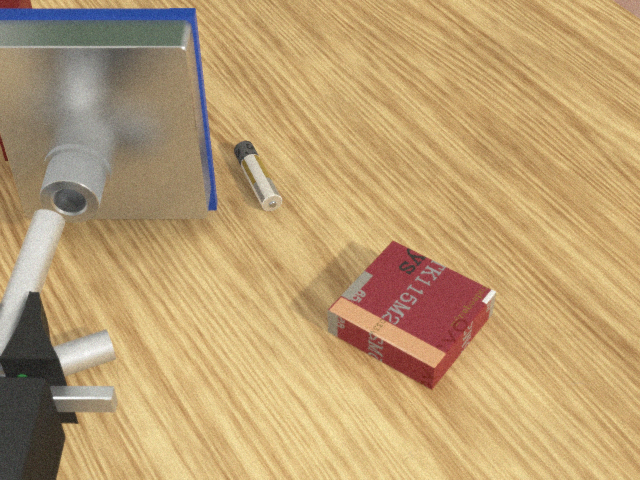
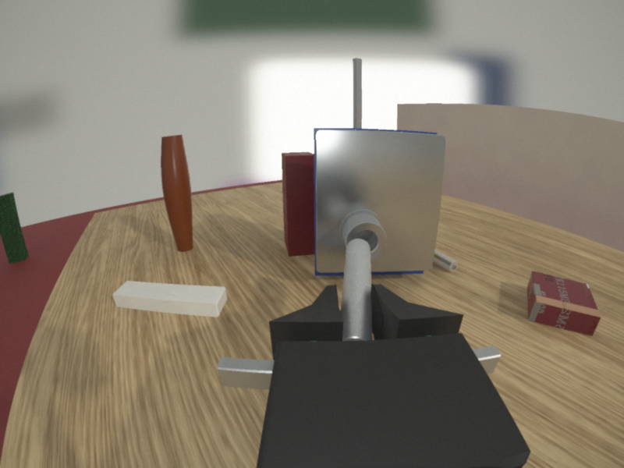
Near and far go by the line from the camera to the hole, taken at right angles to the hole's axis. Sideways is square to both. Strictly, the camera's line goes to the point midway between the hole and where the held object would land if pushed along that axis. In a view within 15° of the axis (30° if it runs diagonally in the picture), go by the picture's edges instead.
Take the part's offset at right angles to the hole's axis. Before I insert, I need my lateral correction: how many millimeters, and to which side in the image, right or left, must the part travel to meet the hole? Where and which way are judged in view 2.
6.0 mm, right
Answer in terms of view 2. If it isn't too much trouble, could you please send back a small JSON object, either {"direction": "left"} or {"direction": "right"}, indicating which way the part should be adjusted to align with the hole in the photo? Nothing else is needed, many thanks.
{"direction": "right"}
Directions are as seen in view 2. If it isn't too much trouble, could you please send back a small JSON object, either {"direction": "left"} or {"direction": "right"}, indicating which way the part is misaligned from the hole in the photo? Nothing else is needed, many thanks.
{"direction": "left"}
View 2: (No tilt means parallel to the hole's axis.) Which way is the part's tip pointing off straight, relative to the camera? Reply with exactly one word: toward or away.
toward
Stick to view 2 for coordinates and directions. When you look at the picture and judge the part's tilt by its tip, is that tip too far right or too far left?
The tip is too far right.
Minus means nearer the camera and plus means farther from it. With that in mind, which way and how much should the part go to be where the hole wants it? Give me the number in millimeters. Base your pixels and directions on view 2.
+2.5 mm
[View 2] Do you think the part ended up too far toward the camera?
Yes
